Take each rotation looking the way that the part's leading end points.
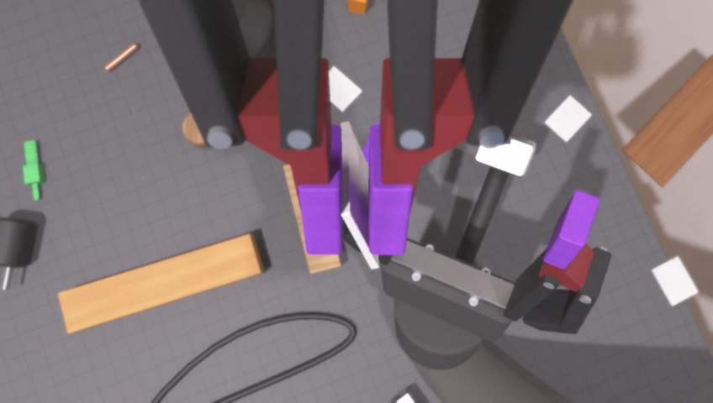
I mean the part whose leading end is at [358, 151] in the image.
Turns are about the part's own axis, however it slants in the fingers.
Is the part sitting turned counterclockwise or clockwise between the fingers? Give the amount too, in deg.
Counterclockwise, 18°
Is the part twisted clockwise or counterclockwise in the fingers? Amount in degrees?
Counterclockwise, 18°
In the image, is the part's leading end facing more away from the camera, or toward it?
Away
